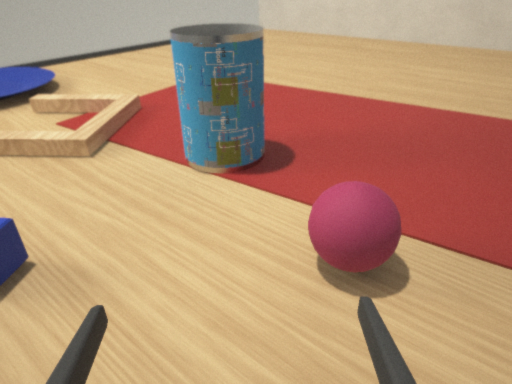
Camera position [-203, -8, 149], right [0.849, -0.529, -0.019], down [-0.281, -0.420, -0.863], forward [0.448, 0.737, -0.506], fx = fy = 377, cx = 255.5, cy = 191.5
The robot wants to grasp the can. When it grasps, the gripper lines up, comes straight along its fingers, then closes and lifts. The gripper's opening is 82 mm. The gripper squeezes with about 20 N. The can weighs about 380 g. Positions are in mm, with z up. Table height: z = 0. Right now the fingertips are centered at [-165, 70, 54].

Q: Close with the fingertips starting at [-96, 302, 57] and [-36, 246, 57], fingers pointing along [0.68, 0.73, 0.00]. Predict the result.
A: It's held firmly, and lifts cleanly.
